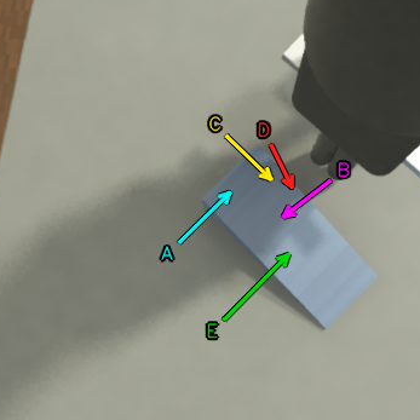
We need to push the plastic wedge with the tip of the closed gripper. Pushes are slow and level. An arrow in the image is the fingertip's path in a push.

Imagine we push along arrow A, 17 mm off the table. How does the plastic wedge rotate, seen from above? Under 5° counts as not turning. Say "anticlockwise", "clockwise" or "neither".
clockwise
